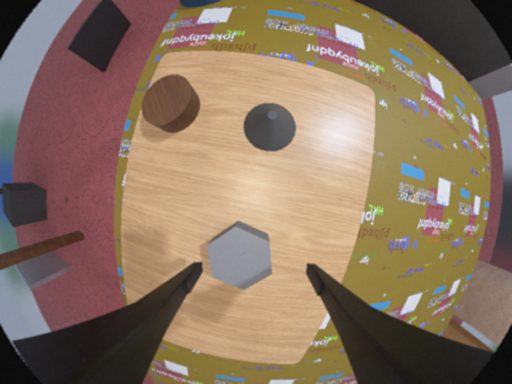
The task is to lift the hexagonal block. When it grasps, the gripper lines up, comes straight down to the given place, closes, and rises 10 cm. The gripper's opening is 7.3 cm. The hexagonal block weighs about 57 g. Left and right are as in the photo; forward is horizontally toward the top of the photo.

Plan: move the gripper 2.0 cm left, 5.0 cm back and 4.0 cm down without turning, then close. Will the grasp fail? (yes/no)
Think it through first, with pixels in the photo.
Open fingertips: (200, 290) and (272, 293)
Their height above the table: 1.6 cm
Way in: clear.
Between the pads: nothing. They close 0.6 cm to the side of it.
Answer: yes
